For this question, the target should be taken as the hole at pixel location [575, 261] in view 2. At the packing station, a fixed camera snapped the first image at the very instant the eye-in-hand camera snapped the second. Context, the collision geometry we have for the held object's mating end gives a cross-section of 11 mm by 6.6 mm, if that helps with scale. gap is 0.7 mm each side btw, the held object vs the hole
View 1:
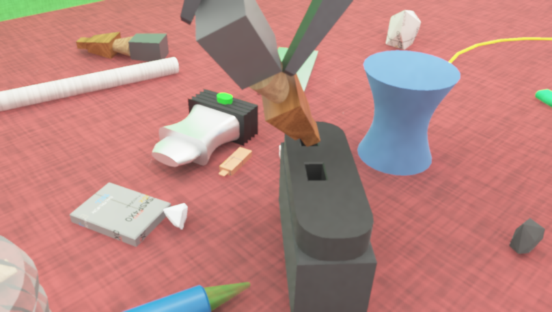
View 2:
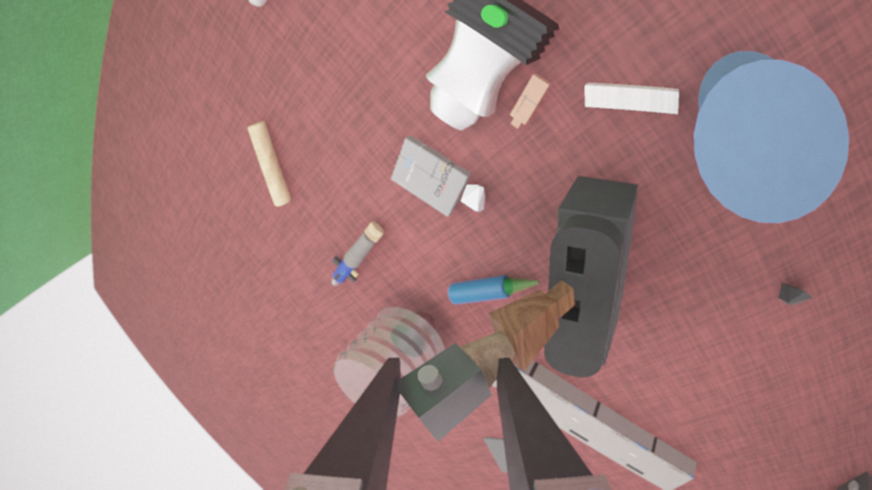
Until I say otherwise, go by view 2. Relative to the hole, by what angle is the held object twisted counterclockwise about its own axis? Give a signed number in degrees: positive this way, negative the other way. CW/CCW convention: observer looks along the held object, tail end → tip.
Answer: -1

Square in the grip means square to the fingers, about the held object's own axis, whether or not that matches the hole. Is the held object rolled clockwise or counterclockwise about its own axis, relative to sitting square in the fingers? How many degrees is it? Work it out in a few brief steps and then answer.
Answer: Across its tip, its midline runs from (563, 288) to (573, 296)
Square in the fingers, that would run from (563, 286) to (573, 298)
So it's rolled about 25° counterclockwise
Answer: counterclockwise, 25°

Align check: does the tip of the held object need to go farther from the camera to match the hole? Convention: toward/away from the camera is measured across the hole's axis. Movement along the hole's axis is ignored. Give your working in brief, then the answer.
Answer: View 2: tip at (568, 292), hole at (575, 261)
View 1: tip at (312, 135), hole at (308, 138)
Let g be the gap along the axis, d the offset away from view 2's camera, and s the offset to the right in view 2
s ≈ 2.8 mm
In view 2 it looks 12.8 mm out along the axis: 0.56 g + 0.83 d - 0.01 s = 12.8
In view 1 it looks 1.5 mm out along the axis: 0.85 g - 0.53 d - 0.06 s = 1.5
Solving: g = 8.2 mm, d = 9.9 mm
Answer: no

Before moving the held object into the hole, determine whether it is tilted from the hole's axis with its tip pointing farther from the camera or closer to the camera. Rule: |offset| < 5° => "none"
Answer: closer

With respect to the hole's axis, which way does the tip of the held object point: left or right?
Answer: right

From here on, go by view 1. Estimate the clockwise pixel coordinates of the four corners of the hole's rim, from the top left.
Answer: (298, 131), (314, 131), (318, 145), (301, 145)

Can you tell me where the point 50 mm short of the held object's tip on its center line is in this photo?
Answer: (259, 62)

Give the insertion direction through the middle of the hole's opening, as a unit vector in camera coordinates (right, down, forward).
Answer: [-0.02, 0.82, 0.57]

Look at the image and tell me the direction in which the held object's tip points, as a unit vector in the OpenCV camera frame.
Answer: [0.45, 0.51, 0.73]

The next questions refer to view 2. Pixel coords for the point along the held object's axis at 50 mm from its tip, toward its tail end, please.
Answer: (475, 368)

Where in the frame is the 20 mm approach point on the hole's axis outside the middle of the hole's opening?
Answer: (562, 288)

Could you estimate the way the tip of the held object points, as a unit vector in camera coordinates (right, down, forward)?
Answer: [0.79, -0.56, 0.24]

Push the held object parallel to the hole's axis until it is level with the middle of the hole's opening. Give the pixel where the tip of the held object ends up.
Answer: (573, 281)

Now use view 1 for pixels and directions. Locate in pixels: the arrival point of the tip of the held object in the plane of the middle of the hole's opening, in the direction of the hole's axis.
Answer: (310, 150)

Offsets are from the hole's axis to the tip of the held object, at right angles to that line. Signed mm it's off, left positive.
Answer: -1.6 mm

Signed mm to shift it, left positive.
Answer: 1.6 mm

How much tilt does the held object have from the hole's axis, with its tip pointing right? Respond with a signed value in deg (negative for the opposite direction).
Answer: 26

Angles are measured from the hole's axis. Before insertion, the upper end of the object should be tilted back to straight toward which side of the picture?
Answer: Right
